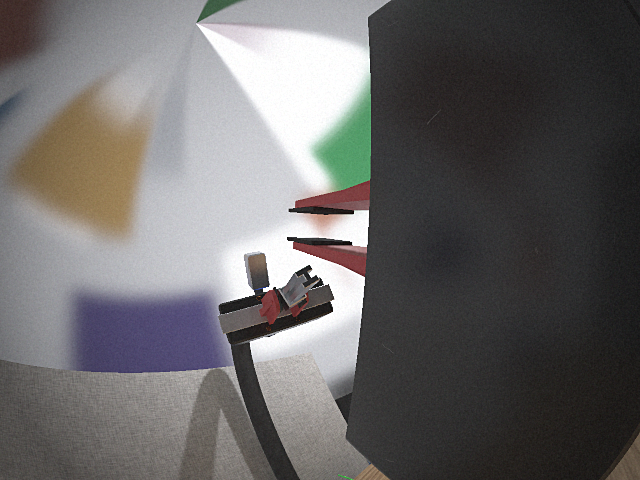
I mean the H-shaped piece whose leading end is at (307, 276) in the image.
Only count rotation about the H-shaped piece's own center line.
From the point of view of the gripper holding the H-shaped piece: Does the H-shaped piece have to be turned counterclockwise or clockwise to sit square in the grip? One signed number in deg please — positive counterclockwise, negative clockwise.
14
